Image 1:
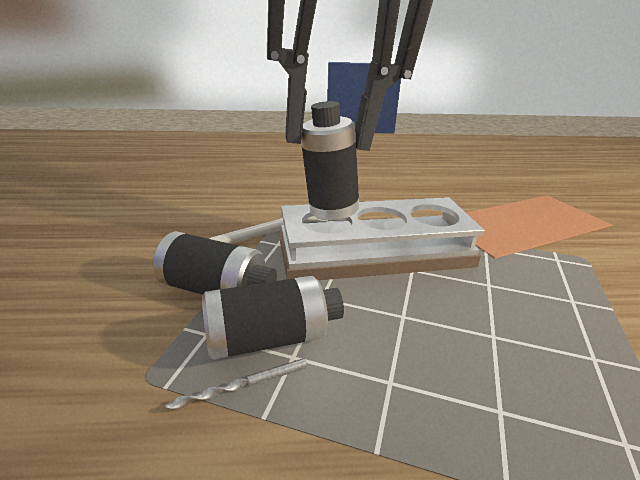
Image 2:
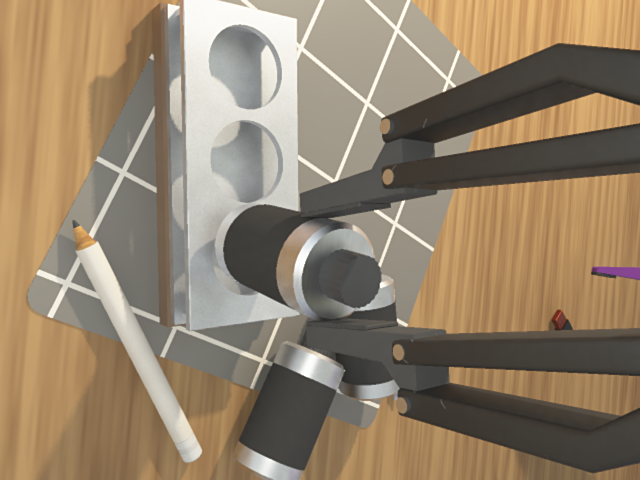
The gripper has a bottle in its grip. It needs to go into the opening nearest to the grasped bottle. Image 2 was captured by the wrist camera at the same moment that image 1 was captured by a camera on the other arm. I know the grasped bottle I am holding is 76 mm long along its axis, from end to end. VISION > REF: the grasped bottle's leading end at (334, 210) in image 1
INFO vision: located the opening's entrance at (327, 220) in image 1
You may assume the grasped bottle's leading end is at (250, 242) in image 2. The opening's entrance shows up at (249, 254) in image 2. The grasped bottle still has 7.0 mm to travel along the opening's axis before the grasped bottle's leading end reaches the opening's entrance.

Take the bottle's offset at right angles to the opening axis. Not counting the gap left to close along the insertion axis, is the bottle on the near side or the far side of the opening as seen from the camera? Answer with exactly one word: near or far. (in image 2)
near

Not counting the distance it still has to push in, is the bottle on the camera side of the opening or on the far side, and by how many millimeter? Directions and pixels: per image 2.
On the camera side, 4.0 mm.

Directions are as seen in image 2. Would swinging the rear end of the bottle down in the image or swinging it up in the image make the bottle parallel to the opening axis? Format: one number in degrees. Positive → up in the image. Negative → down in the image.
8

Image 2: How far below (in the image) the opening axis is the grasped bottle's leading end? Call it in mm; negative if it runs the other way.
-5.5

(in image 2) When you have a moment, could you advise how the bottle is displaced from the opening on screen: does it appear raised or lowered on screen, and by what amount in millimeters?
Raised, 5.5 mm
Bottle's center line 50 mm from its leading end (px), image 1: (328, 144)
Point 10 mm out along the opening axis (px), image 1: (327, 208)
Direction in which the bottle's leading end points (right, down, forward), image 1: [0.10, 0.85, 0.52]
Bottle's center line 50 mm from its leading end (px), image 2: (316, 265)
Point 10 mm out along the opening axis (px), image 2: (260, 256)
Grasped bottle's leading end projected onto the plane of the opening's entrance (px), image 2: (243, 241)
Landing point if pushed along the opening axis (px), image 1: (334, 218)
